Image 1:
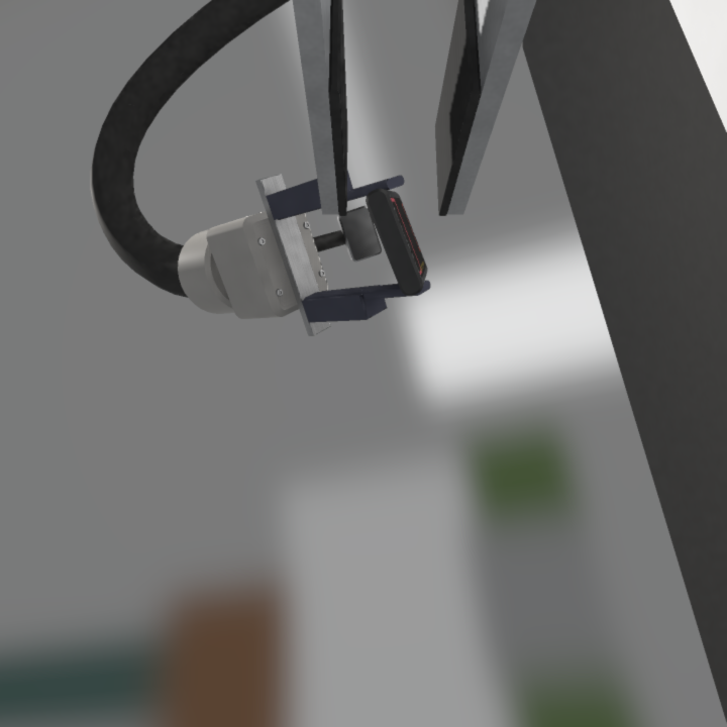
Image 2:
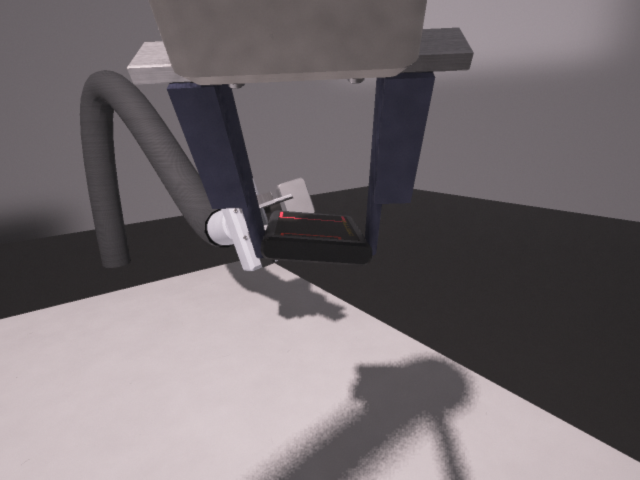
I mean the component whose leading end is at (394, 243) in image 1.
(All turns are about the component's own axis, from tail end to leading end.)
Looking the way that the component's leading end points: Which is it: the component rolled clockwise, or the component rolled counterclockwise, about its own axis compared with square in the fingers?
Clockwise
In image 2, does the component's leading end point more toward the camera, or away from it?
Away
